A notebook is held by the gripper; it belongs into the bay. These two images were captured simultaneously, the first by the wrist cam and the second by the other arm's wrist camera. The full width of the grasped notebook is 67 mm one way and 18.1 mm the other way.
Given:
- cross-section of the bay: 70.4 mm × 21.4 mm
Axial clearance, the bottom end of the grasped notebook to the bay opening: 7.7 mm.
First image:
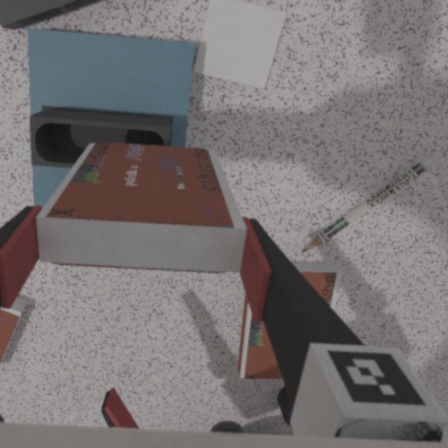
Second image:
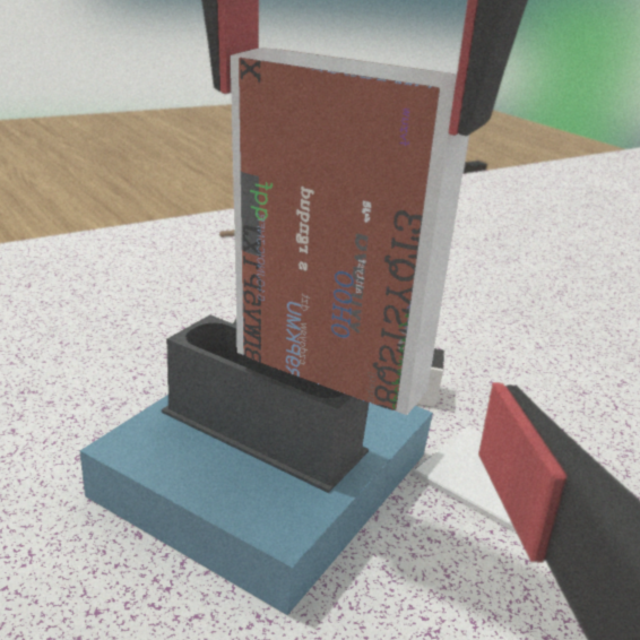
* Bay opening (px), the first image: [100, 146]
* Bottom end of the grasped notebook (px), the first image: [151, 161]
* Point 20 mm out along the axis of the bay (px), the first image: [95, 154]
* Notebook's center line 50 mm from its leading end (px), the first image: [146, 194]
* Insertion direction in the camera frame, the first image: [-0.02, -0.36, 0.93]
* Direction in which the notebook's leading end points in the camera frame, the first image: [0.00, -0.41, 0.91]
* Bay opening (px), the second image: [267, 357]
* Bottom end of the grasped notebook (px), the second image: [327, 370]
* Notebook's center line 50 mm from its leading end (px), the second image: [336, 233]
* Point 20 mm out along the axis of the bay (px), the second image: [270, 309]
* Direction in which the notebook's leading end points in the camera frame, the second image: [-0.02, 0.82, 0.58]
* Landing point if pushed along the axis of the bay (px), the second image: [325, 389]
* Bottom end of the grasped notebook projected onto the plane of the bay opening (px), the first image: [151, 158]

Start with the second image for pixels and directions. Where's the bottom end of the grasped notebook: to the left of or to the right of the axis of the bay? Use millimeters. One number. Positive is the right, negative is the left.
21.9

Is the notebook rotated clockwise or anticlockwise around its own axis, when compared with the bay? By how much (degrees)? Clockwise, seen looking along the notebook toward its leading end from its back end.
Anticlockwise, 1 degree

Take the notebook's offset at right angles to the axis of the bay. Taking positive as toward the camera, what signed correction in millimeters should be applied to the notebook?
-18.0 mm

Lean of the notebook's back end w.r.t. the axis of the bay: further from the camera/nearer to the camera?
Nearer

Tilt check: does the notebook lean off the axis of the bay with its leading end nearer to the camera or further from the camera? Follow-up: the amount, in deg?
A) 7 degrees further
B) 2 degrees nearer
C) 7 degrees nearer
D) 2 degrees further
D

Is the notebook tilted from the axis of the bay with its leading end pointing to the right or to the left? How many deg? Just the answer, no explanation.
Right, 3 degrees
